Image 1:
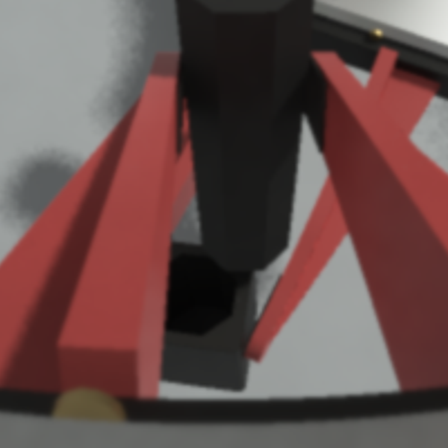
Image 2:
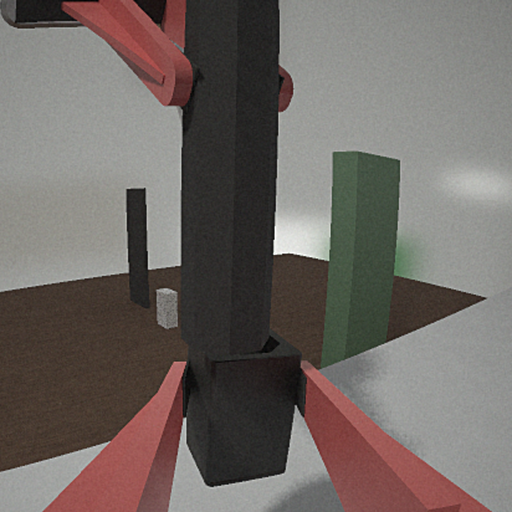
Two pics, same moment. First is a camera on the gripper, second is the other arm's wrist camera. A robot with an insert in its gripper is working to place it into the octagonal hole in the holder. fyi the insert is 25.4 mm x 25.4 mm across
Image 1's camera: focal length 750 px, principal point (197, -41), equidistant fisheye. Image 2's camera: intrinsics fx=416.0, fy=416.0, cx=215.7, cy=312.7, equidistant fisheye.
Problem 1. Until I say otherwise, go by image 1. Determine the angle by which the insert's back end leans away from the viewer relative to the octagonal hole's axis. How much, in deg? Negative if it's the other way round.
0
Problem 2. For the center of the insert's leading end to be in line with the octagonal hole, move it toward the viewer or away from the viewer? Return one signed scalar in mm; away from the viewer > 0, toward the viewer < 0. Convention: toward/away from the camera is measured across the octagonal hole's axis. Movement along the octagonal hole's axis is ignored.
-13.6
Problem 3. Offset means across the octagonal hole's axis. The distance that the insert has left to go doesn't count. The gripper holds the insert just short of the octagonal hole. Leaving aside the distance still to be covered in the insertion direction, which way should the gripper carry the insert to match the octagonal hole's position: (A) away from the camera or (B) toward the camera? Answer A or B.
B
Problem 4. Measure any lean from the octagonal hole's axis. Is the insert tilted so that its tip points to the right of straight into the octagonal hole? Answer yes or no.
no
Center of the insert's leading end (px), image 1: (245, 232)
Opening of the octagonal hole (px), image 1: (191, 293)
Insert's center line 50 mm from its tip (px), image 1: (245, 142)
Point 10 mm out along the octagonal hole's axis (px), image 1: (188, 281)
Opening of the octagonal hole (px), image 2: (242, 340)
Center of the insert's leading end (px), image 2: (225, 338)
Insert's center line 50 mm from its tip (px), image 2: (229, 173)
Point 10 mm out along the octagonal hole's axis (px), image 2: (244, 314)
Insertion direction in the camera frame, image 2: [-0.04, 0.96, 0.28]
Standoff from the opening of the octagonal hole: 8.5 mm
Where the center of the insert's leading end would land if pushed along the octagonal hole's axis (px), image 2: (223, 363)
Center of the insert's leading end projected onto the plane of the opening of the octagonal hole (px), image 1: (246, 244)
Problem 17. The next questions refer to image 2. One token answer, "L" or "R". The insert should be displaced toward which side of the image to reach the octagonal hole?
R
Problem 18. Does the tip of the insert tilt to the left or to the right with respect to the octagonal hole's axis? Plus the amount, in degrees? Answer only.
Right, 1°
